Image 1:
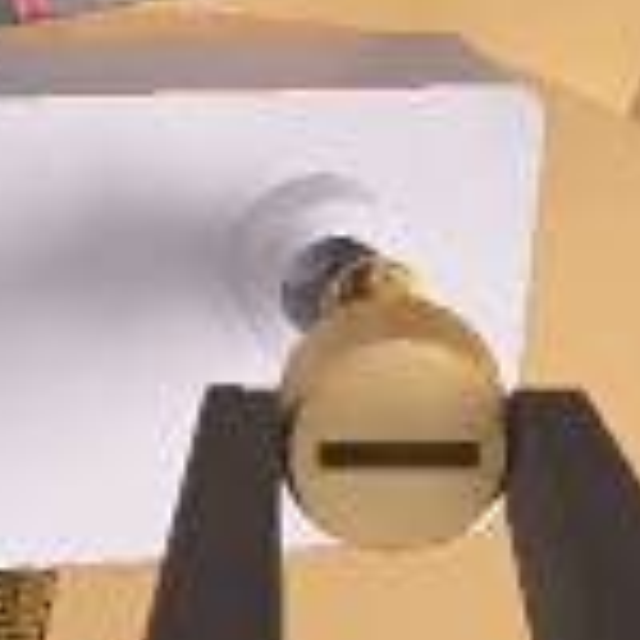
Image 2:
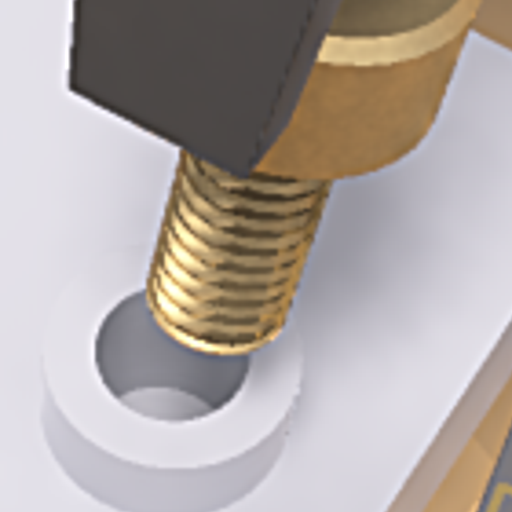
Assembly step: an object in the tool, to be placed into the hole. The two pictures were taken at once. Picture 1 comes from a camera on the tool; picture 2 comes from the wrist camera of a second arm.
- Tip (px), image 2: (215, 303)
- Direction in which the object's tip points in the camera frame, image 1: [-0.01, -0.34, 0.94]
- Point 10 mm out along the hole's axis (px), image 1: (358, 323)
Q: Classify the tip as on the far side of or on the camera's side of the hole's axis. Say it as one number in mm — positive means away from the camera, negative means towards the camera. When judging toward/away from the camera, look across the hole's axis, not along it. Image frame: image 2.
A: -2.5
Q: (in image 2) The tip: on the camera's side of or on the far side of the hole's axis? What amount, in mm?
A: Camera's side, 2.5 mm
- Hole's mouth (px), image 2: (172, 352)
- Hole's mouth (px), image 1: (335, 289)
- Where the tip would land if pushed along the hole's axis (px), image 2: (202, 382)
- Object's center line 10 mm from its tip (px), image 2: (242, 214)
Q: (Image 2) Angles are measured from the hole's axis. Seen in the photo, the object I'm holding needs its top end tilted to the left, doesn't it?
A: Yes
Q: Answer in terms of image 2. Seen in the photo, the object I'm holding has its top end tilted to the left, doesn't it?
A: No
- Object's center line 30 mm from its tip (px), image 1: (393, 422)
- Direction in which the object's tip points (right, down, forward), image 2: [-0.15, 0.50, 0.85]
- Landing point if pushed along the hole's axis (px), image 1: (345, 260)
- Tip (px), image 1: (375, 303)
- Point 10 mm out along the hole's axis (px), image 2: (181, 289)
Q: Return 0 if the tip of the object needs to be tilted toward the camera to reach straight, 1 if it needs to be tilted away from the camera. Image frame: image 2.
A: 1
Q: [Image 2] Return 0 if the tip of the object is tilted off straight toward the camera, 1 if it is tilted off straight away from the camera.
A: 0
